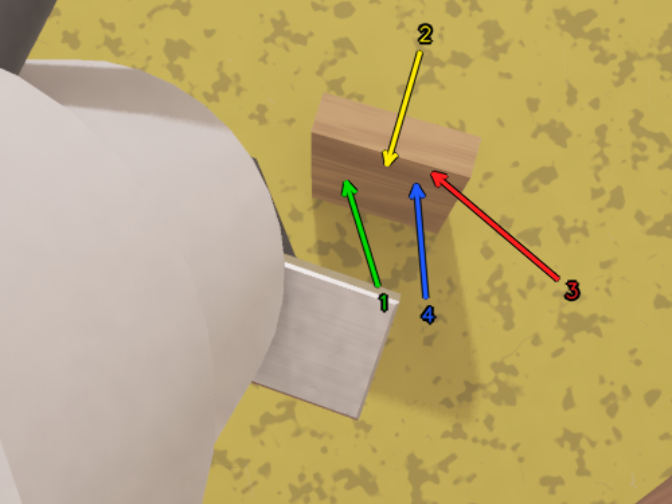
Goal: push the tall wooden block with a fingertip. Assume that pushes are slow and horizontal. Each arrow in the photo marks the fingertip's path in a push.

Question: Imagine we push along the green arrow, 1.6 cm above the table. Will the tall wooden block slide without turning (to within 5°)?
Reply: No.
